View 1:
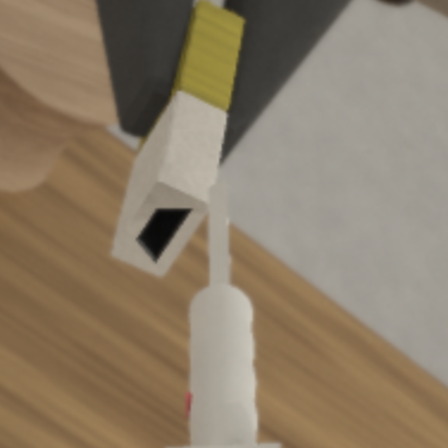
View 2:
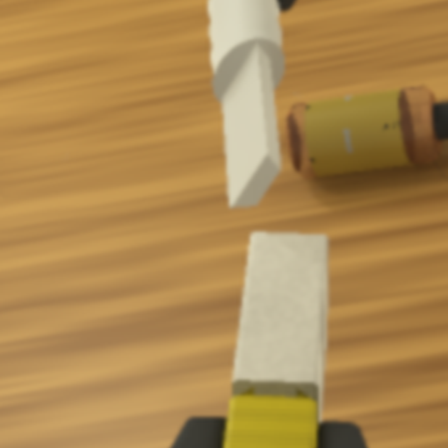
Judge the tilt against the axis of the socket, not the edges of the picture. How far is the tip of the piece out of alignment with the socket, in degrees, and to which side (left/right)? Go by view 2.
8 degrees, right
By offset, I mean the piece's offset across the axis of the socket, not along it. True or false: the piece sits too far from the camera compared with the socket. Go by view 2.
False
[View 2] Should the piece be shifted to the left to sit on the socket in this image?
No
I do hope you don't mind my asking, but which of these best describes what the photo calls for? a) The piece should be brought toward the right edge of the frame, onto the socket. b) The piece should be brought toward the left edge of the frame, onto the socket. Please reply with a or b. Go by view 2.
a
